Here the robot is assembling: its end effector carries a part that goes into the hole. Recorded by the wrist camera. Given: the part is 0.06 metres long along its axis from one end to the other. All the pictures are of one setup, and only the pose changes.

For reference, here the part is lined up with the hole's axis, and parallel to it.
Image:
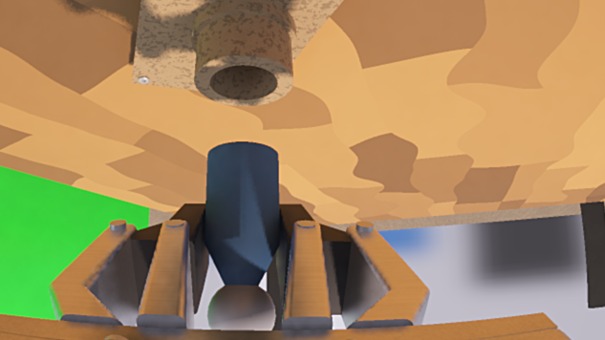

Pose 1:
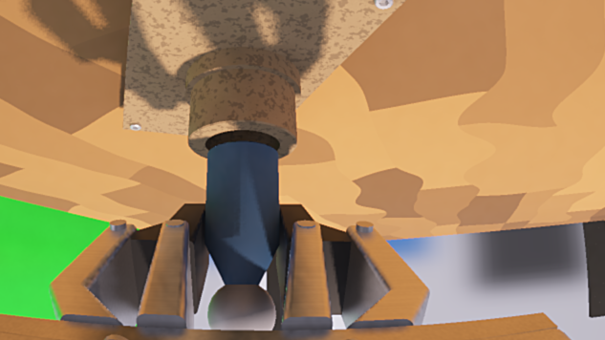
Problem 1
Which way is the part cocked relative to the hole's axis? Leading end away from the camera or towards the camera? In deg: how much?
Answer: 0.0°
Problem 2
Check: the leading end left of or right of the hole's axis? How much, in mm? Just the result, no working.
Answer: Right, 0.1 mm
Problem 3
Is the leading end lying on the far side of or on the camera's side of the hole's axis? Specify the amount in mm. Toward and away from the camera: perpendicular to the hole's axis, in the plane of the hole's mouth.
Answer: Far side, 3.6 mm

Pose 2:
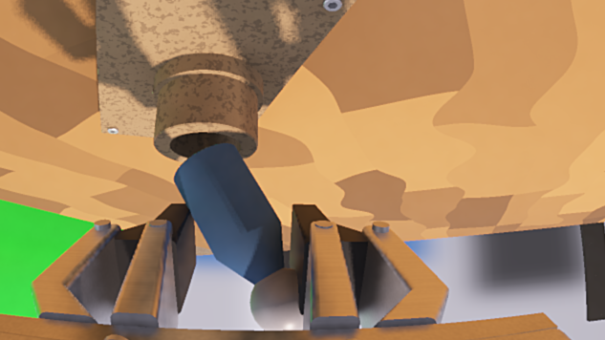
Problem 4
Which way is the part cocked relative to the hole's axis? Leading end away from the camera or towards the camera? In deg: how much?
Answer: Away, 5.9°
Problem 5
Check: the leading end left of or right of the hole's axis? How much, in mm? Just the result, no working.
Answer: 0.0 mm
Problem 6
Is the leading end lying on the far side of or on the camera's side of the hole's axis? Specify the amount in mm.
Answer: 0.0 mm
